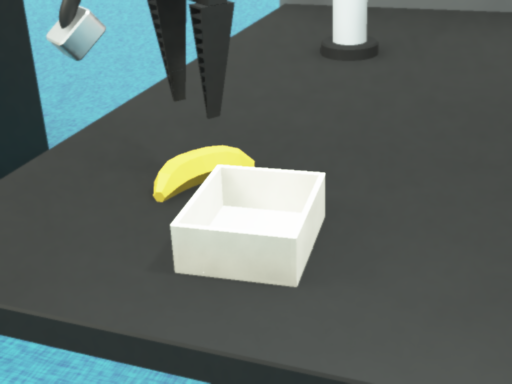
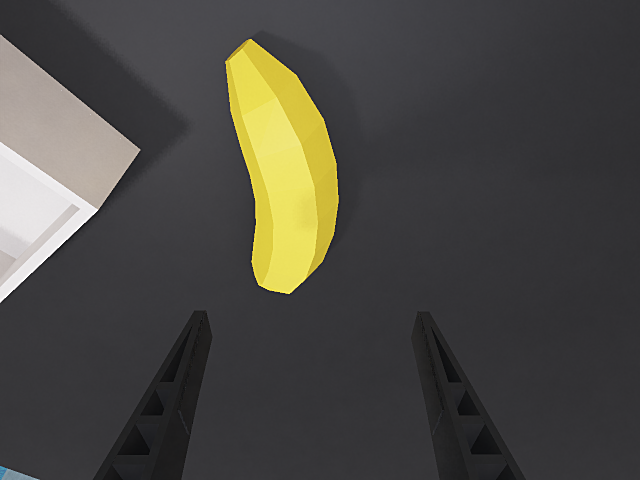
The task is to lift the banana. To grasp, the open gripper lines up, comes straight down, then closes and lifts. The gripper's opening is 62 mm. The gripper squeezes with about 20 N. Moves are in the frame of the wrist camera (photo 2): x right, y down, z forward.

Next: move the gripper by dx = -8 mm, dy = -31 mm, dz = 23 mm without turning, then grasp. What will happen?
The fingers miss it, and close on air.

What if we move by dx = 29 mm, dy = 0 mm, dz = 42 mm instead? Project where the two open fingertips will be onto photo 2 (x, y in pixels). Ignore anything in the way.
(309, 302) and (462, 303)
